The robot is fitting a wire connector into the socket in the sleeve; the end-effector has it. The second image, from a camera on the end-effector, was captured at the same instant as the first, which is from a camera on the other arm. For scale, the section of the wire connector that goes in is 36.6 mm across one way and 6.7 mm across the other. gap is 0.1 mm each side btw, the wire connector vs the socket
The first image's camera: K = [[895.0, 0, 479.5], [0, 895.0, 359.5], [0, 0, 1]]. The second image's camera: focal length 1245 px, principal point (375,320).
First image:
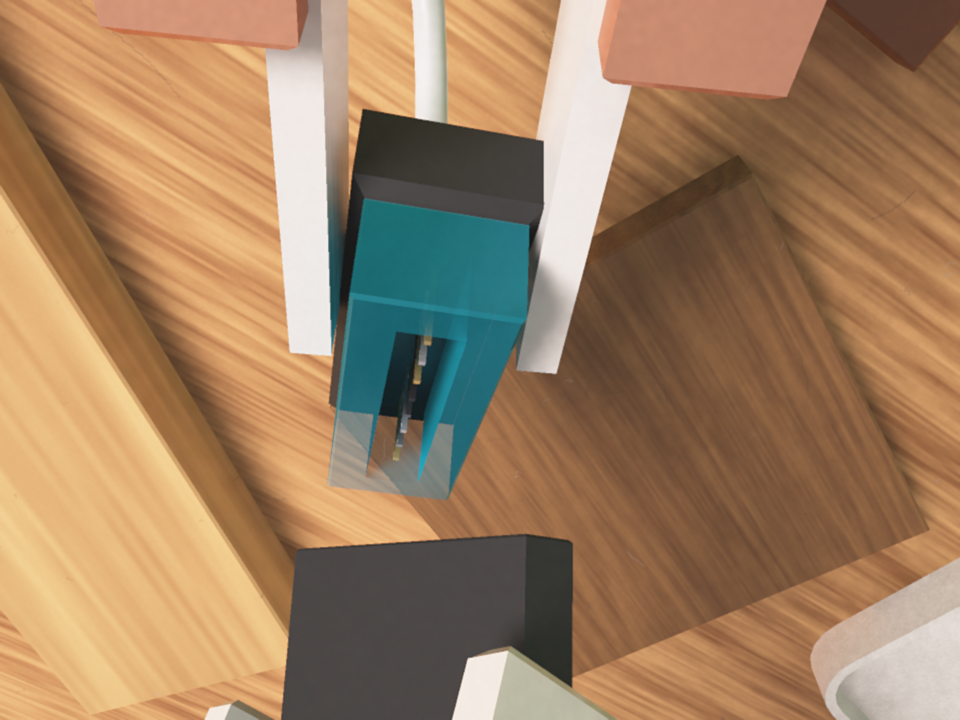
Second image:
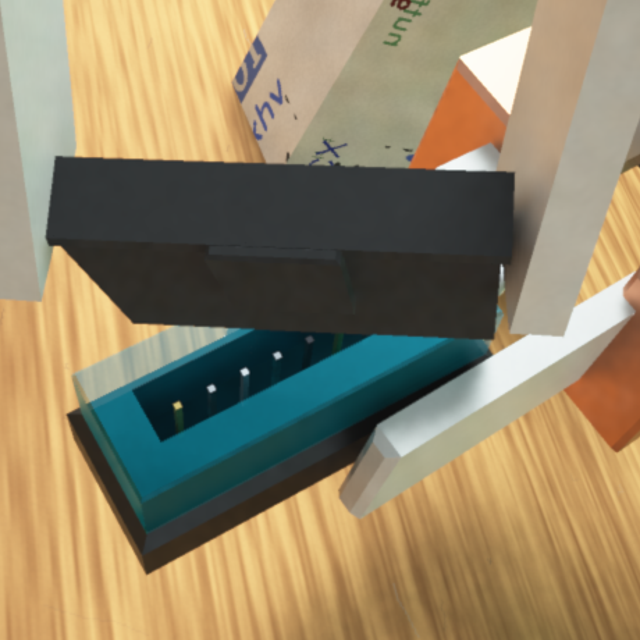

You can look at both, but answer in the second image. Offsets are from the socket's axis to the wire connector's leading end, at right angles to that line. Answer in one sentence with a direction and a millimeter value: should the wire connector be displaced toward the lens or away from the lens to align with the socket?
It should be displaced 2.0 mm away from the lens.
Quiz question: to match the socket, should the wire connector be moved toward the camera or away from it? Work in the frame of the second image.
Away from it
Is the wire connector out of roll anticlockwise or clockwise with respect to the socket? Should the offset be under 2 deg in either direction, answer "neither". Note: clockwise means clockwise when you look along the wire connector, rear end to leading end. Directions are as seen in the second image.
Clockwise
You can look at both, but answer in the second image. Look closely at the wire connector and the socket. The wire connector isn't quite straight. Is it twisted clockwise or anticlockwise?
clockwise
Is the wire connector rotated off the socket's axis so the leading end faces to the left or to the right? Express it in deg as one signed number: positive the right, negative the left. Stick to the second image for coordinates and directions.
9
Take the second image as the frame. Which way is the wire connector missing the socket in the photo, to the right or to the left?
It's missing it to the right.
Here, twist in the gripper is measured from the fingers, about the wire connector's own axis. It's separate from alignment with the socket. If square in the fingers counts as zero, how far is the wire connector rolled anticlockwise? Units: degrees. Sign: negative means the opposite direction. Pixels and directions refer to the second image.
-1
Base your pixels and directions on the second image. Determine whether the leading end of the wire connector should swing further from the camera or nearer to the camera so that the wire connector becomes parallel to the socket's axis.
Nearer
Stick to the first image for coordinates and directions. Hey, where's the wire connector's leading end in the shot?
(419,544)
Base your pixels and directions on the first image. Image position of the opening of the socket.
(408,419)
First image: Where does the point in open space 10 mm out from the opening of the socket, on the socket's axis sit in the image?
(400,500)
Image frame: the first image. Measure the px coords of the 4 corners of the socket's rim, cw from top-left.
(396,331), (466,341), (417,484), (365,477)
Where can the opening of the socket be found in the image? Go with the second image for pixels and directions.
(294,342)
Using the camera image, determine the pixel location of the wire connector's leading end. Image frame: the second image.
(314,300)
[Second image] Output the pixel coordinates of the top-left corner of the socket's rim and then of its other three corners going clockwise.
(131,389), (415,250), (447,297), (161,442)
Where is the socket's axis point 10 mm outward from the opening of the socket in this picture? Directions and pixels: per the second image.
(299,302)
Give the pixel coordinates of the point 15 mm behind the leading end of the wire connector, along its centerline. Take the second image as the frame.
(295,252)
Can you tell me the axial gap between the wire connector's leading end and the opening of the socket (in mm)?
14.7
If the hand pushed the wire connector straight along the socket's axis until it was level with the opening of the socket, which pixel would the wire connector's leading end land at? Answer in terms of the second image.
(306,359)
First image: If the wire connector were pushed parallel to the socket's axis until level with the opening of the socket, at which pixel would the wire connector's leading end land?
(430,422)
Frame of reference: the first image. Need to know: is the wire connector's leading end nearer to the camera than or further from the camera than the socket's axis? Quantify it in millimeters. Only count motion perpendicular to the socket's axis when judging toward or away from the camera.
0.2 mm further
